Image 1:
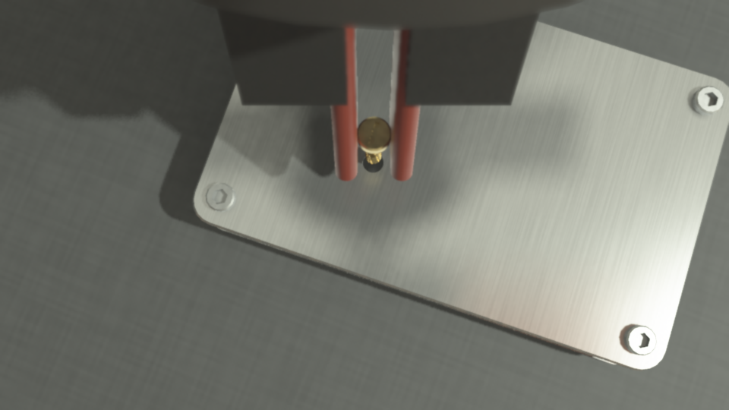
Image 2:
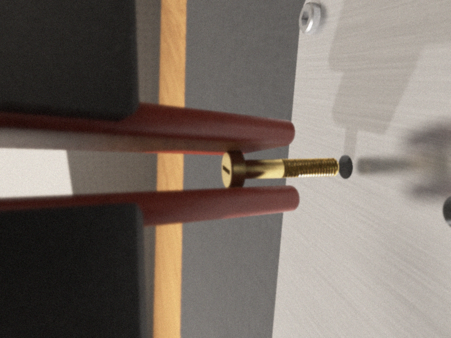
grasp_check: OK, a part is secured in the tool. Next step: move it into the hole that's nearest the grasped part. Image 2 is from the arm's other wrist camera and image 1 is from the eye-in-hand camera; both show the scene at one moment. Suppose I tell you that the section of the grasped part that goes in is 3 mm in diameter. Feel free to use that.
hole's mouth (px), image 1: [373, 162]
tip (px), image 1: [373, 156]
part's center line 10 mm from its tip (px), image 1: [373, 144]
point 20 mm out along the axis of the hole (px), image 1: [373, 138]
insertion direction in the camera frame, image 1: [0.01, 0.13, 0.99]
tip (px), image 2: [333, 167]
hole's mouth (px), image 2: [345, 166]
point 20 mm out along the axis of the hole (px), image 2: [227, 170]
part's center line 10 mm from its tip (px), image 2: [276, 168]
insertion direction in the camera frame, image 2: [0.96, -0.03, 0.27]
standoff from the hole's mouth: 0.25 cm
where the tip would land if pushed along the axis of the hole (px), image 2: [347, 166]
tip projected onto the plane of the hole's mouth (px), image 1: [373, 158]
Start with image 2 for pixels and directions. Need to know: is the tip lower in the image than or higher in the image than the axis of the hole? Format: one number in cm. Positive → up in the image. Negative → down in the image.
0.00
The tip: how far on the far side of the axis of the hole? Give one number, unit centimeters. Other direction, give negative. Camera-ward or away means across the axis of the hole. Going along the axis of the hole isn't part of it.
-0.07
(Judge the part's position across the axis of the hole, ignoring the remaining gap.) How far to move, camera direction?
0.7 mm away from the camera.
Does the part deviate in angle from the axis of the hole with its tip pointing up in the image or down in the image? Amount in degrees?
0°
